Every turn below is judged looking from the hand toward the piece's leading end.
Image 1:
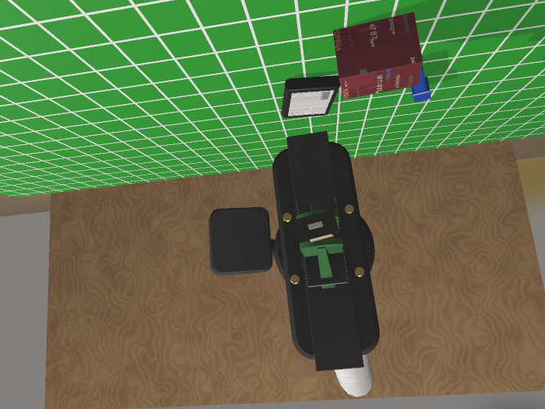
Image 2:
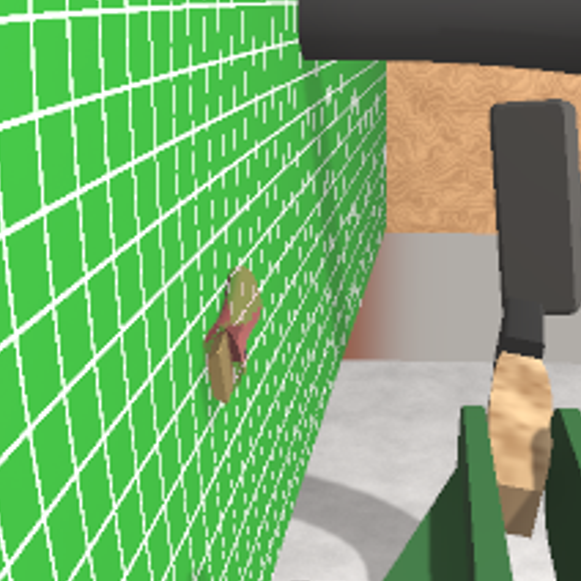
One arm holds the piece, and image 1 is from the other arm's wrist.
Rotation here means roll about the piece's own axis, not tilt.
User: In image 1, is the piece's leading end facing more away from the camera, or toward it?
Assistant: Toward

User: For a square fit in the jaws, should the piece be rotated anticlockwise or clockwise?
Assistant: Anticlockwise
